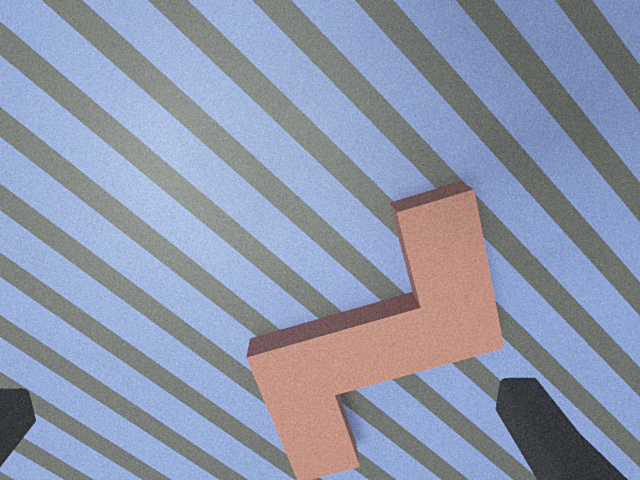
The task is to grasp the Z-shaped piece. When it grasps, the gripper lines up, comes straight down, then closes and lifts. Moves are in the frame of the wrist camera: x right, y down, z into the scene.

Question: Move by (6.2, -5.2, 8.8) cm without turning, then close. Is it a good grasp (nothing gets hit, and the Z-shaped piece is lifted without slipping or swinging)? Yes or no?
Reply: No

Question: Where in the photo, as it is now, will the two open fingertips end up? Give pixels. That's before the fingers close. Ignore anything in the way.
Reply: (341, 185) and (568, 184)

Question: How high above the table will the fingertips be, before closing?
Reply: 0.4 cm
